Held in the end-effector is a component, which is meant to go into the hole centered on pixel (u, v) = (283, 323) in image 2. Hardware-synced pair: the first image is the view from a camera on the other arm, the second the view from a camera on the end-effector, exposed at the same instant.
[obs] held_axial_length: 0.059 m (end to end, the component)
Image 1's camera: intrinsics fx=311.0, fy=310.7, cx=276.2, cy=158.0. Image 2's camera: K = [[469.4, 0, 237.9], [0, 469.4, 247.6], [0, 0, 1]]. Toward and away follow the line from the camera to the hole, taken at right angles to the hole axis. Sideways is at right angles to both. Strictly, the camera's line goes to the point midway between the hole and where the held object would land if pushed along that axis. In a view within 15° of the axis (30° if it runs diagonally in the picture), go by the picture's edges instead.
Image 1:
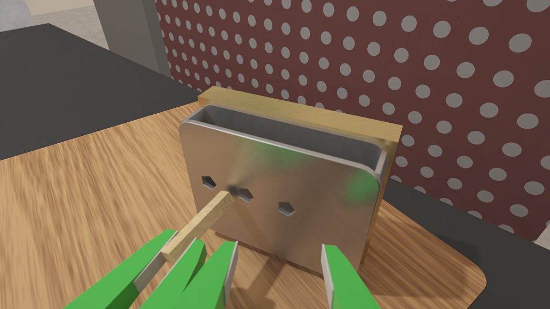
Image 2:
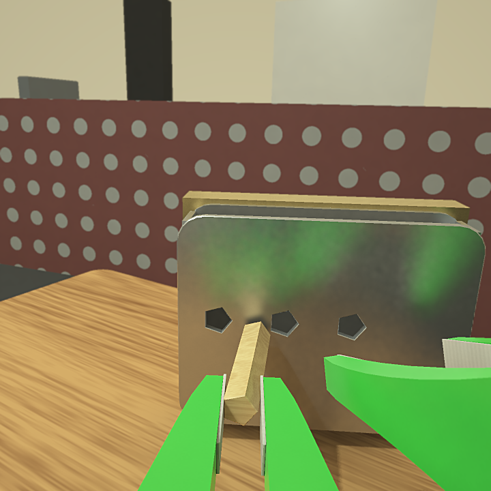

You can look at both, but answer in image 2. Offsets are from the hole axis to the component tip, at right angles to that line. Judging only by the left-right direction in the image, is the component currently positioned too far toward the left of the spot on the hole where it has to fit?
Yes
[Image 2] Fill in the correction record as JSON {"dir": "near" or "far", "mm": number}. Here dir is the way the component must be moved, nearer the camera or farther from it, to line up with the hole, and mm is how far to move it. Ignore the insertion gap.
{"dir": "near", "mm": 3.4}
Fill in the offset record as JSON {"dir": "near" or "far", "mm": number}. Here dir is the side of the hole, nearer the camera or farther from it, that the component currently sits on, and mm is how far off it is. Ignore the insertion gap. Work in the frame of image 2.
{"dir": "far", "mm": 3.4}
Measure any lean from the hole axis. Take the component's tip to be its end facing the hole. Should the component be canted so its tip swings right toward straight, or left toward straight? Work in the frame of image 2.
Left
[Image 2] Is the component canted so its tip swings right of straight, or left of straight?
Right
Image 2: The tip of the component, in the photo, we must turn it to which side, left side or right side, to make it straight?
left
